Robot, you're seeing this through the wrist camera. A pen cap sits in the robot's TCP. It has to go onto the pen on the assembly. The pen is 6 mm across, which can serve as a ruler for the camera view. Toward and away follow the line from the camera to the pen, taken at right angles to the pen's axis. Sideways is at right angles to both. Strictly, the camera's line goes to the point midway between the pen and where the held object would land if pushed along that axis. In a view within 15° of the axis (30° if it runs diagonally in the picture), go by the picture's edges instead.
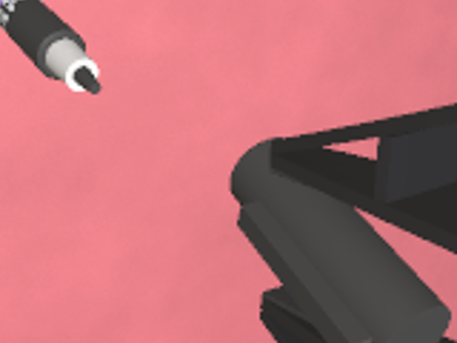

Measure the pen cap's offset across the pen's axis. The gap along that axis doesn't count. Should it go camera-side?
Yes.
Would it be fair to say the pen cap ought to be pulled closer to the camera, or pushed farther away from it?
pulled
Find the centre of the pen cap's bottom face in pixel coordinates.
(263, 169)
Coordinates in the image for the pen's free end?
(95, 88)
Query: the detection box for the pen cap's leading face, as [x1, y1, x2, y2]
[228, 136, 296, 200]
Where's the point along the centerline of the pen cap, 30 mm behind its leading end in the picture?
(405, 334)
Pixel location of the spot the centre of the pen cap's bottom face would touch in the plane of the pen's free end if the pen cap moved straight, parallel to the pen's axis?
(151, 76)
